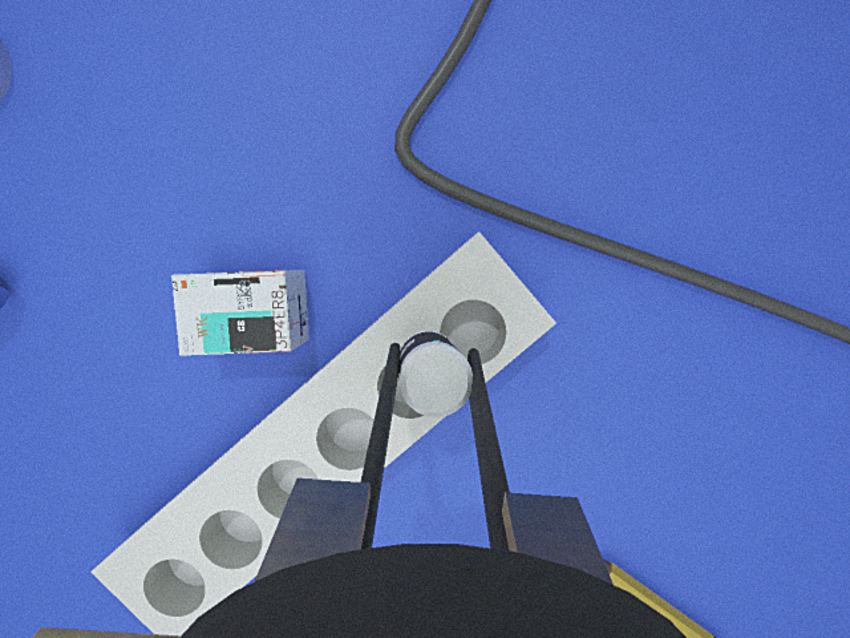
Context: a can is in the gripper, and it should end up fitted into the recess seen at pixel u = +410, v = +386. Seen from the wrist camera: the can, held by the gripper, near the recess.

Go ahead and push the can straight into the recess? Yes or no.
No. Tilt the can's rear end 4 degrees left, pivoting on its leading end. Shift the can 7.0 mm left and 12.7 mm toward the bottom of the picture. Then slide it straight in.

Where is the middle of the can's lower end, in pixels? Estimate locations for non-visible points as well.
(427, 358)

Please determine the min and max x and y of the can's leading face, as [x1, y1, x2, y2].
[403, 335, 450, 381]

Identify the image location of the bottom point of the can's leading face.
(427, 381)

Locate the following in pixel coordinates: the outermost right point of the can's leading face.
(450, 358)

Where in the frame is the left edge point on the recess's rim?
(377, 386)

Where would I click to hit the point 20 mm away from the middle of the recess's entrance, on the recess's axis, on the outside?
(408, 401)

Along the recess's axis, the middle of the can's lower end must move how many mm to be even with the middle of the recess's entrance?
4.4 mm

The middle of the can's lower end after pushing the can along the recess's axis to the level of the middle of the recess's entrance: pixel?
(427, 356)
